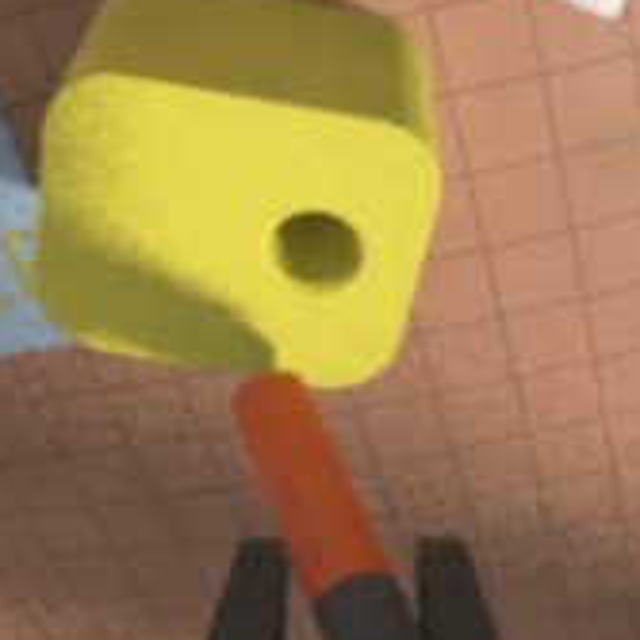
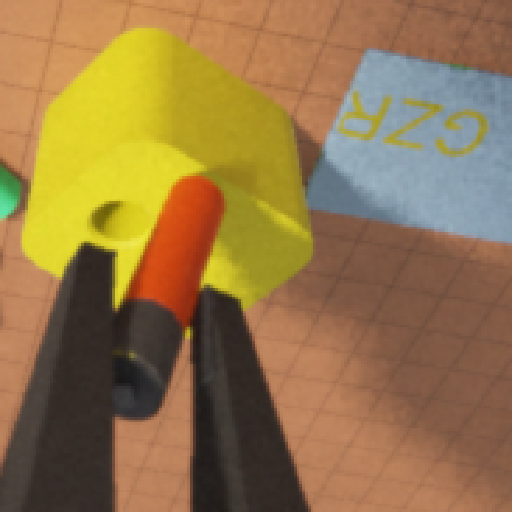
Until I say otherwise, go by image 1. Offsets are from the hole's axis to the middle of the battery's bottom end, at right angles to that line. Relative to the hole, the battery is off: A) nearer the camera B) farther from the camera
B
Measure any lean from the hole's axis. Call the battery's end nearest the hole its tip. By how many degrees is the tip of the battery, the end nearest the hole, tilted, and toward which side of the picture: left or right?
21° to the left
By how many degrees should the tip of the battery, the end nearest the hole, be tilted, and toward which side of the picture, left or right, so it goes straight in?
21° to the right
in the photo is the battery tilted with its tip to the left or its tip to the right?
left
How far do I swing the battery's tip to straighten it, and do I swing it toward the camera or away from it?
6°, away from the camera
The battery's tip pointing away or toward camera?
toward
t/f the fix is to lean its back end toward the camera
true
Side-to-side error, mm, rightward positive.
-4.4 mm
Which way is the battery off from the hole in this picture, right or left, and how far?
Left, 4.4 mm
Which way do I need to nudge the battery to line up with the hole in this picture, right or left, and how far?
Right, 4.4 mm
